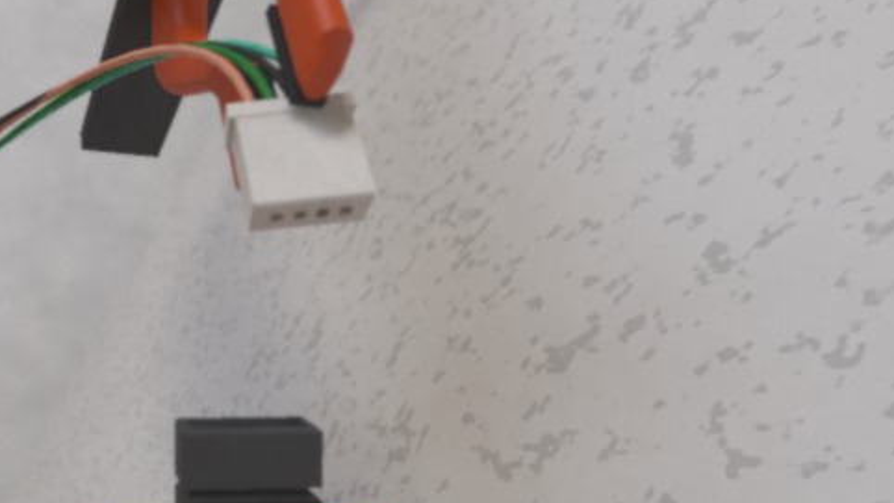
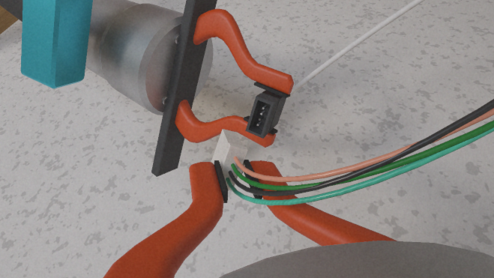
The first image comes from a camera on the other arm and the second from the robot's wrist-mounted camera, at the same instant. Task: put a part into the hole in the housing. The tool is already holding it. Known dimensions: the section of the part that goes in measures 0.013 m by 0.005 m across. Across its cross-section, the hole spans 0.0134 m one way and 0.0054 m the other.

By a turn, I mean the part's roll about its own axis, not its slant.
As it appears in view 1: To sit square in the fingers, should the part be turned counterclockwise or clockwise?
Clockwise
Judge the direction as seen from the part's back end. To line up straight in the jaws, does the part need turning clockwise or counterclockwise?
Counterclockwise
